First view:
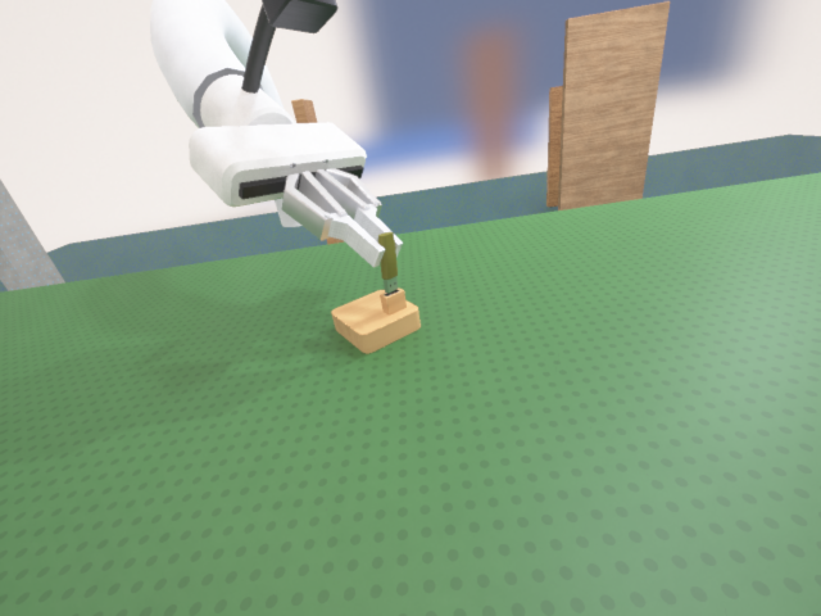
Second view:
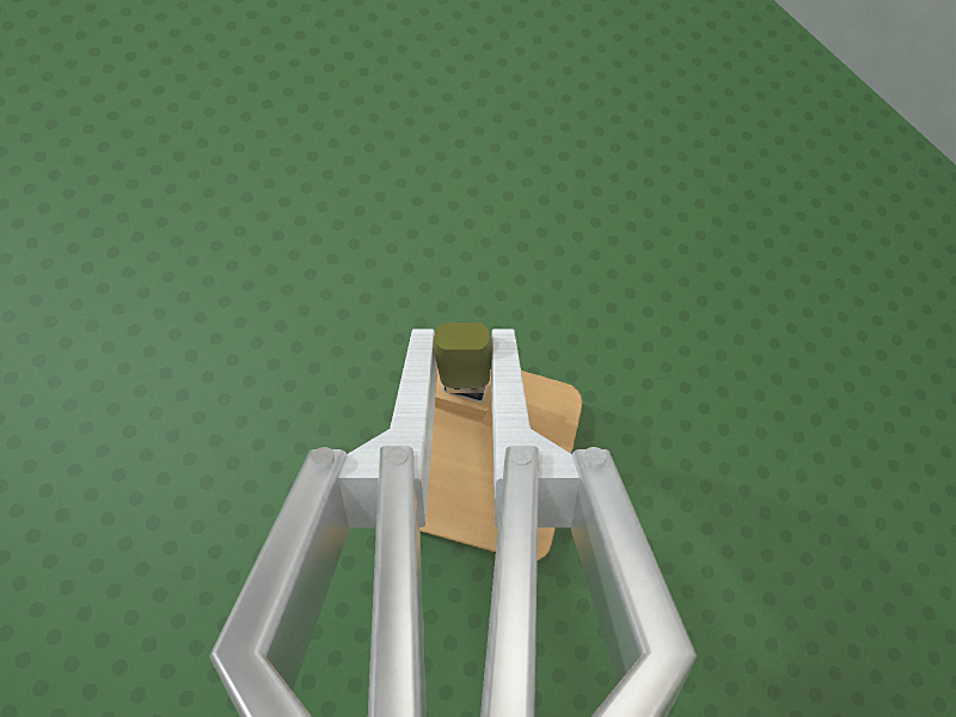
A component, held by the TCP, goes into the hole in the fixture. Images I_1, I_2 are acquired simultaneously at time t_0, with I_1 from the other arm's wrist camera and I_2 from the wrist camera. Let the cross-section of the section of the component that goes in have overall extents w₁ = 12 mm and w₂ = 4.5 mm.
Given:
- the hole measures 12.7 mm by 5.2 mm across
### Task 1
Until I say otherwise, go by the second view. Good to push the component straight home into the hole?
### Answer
Not yet. Swing the component's top 5° right, pivoting on its tip. Turn it 15° clockwise, as seen from its top. Then guide it straight in.
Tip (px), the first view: (391, 290)
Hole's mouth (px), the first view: (391, 292)
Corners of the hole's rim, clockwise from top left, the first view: (383, 294), (396, 289), (399, 290), (387, 296)
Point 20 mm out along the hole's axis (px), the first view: (387, 270)
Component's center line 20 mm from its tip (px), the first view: (389, 267)
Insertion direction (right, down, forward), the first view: [0.14, 0.88, 0.46]
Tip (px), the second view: (465, 386)
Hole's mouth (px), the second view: (464, 388)
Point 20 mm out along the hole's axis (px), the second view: (469, 372)
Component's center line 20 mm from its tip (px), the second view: (464, 368)
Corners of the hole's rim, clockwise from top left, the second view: (448, 375), (485, 386), (481, 401), (443, 390)
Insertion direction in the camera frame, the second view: [-0.08, 0.28, 0.96]
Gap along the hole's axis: 0.0022 m
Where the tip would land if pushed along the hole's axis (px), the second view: (465, 387)
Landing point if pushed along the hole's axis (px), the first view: (391, 292)
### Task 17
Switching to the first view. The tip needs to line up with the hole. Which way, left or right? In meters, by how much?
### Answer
0.0000 m
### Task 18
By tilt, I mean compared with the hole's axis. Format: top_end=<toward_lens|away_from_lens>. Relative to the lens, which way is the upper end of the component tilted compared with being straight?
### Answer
top_end=away_from_lens
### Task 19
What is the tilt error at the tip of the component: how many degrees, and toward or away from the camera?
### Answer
2° toward the camera
